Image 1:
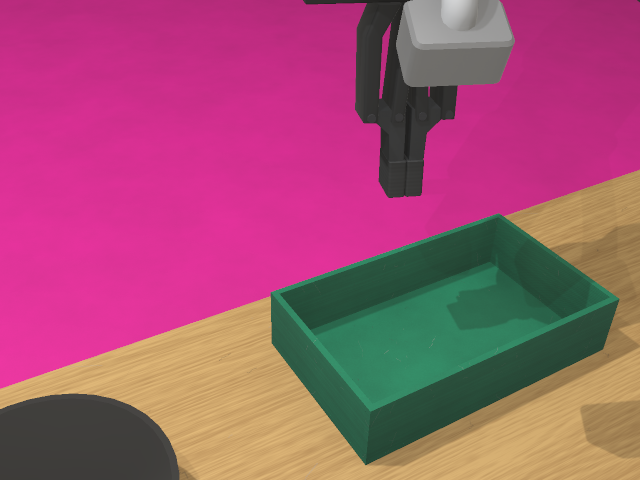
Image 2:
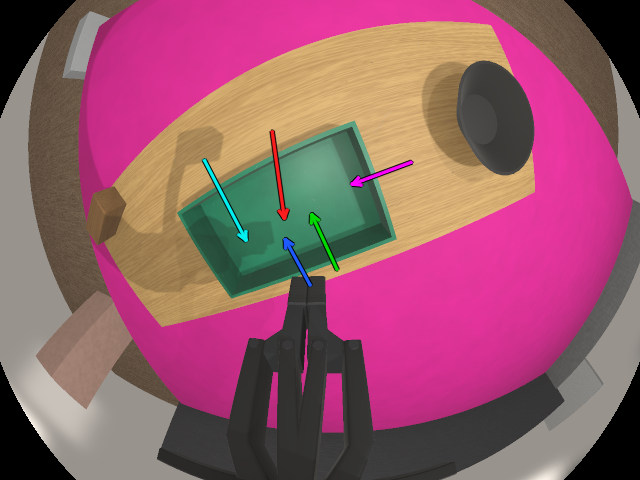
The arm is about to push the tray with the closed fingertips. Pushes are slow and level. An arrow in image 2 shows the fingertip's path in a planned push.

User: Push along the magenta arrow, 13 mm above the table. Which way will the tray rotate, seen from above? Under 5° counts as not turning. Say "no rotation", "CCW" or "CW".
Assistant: no rotation
